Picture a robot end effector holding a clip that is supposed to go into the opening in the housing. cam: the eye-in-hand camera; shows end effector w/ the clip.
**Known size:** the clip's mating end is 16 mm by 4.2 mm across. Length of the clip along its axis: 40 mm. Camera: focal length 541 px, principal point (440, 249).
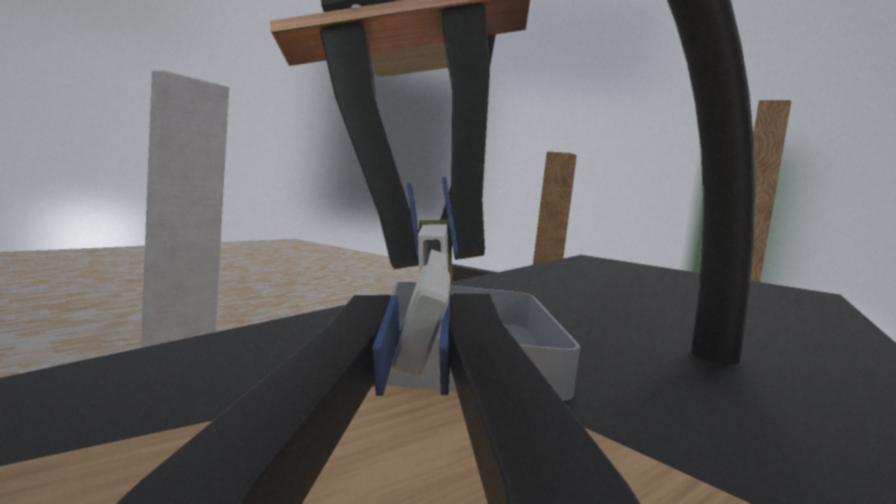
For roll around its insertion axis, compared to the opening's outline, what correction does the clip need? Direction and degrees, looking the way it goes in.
Counterclockwise 21°

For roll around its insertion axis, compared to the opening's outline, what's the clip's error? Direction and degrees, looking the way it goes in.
Clockwise 21°

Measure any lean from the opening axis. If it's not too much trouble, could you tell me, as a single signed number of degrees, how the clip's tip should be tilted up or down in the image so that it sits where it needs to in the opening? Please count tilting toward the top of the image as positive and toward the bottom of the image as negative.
-5°

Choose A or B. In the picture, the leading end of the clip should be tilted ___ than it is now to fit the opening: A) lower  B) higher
A

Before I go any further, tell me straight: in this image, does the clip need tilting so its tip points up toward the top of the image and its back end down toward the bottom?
No

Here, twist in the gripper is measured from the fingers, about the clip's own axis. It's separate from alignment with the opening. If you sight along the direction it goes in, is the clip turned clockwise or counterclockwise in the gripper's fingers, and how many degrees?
Clockwise, 21 degrees

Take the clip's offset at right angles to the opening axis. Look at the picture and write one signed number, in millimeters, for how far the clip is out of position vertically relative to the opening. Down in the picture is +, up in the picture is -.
-2 mm
